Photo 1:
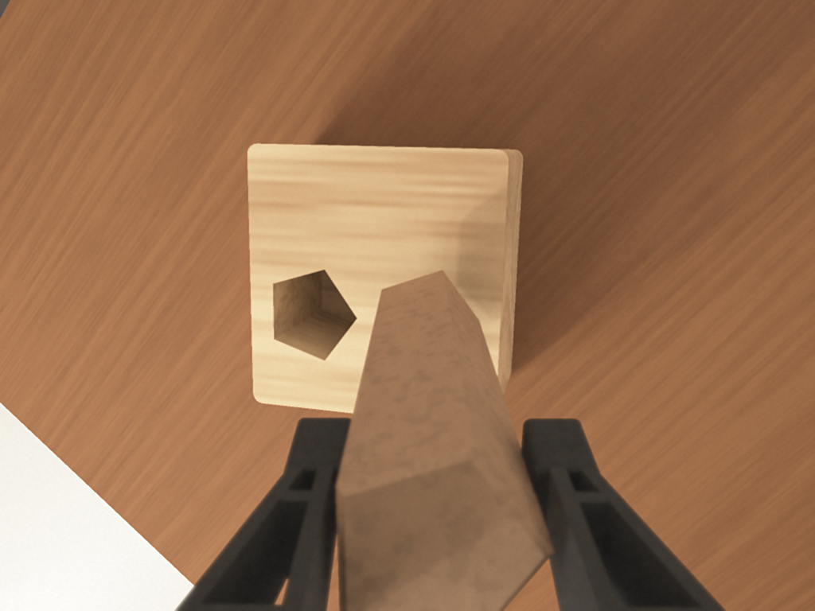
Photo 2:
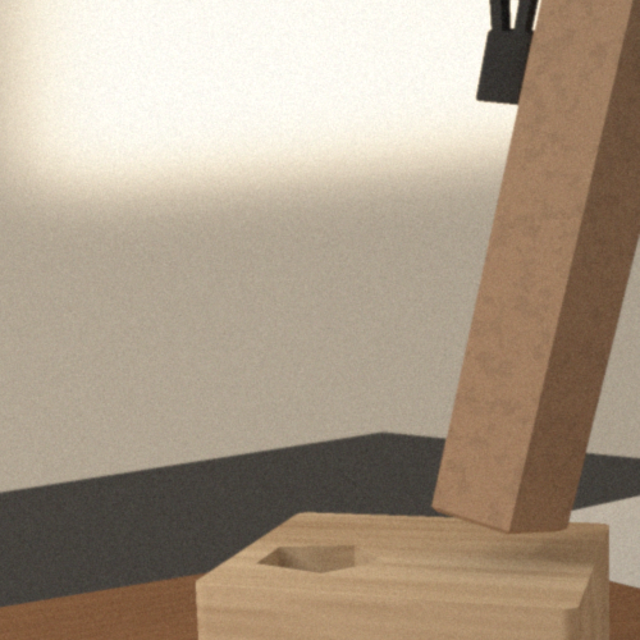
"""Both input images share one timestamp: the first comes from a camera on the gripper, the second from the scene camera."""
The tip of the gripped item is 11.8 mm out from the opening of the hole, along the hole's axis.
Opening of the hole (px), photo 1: (310, 314)
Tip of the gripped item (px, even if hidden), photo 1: (425, 319)
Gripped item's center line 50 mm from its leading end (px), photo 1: (427, 370)
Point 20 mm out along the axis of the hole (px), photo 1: (287, 328)
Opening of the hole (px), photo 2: (318, 557)
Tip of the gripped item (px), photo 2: (494, 515)
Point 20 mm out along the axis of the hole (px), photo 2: (315, 481)
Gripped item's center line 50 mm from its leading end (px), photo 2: (540, 313)
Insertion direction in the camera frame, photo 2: [0.07, 0.99, 0.14]
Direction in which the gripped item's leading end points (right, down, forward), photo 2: [-0.12, 0.96, 0.26]
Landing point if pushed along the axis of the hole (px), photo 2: (494, 562)
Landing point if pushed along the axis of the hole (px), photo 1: (432, 311)

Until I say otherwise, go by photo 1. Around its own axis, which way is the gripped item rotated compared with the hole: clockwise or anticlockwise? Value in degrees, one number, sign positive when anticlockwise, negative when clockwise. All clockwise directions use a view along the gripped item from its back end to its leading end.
1

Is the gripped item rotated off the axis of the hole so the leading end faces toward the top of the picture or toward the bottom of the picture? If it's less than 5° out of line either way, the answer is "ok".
ok

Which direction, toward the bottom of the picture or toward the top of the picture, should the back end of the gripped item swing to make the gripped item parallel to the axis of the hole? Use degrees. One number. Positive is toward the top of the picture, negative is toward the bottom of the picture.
1

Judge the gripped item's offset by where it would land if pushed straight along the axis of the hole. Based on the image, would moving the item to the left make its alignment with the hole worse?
No

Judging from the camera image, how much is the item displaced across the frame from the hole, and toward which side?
43 mm toward the right

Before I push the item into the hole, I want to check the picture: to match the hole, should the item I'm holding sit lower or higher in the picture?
lower

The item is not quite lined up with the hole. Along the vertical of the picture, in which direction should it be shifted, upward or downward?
Downward

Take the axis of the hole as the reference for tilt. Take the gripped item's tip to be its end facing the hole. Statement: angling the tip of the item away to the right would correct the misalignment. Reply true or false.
true

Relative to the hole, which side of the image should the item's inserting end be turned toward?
Right
